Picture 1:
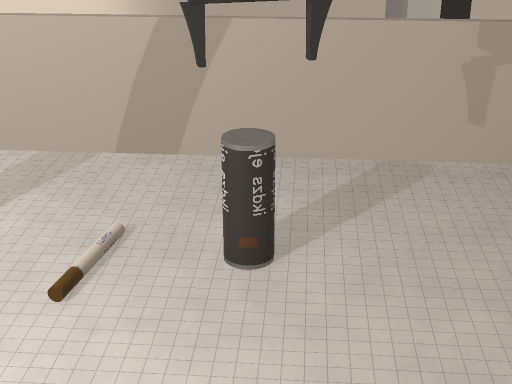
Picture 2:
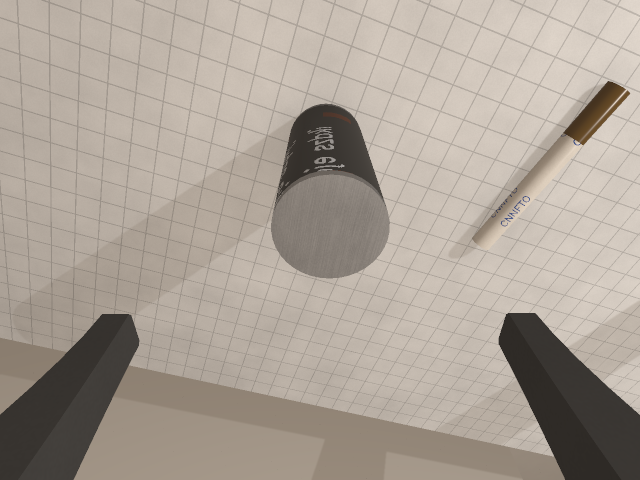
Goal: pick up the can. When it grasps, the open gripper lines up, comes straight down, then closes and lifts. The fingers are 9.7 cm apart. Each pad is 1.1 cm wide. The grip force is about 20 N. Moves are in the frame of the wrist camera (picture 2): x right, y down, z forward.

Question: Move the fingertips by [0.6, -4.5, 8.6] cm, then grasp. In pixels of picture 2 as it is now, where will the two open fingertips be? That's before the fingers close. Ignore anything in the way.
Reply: [231, 195] and [432, 194]

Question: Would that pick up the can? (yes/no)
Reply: yes
